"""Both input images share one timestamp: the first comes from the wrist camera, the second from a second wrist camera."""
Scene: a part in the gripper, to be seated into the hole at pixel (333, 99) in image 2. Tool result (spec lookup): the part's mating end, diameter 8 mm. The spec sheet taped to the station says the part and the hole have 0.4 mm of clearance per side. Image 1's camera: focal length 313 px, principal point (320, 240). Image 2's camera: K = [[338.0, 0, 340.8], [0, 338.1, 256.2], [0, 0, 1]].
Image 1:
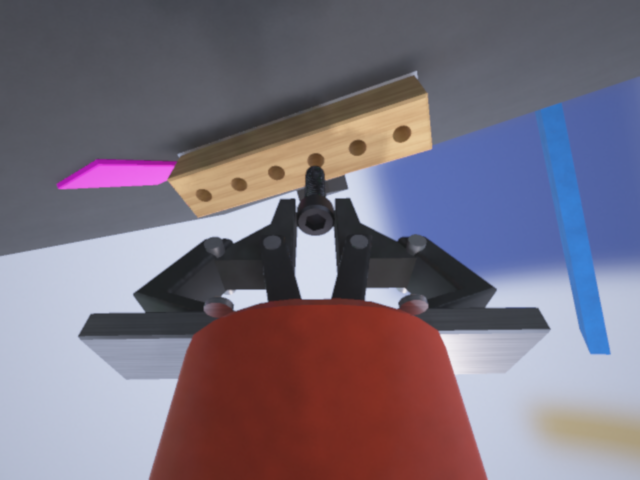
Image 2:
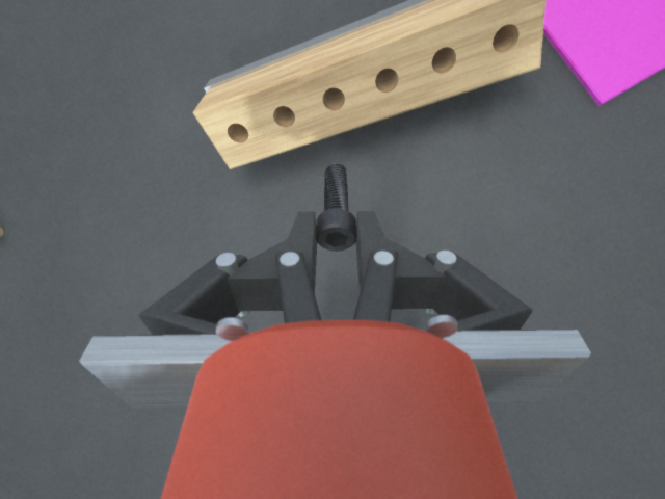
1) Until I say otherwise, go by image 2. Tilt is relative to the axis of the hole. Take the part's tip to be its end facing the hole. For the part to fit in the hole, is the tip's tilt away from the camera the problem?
No

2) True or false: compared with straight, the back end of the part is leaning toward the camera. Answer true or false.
false

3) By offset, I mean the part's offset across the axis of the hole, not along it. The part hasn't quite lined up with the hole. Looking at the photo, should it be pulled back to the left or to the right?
It should be pulled back to the left.

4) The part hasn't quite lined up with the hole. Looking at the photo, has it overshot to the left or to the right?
It has overshot to the right.

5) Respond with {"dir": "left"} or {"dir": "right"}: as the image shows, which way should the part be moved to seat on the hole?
{"dir": "left"}

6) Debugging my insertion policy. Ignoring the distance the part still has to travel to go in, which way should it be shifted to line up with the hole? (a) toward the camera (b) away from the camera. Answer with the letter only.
a
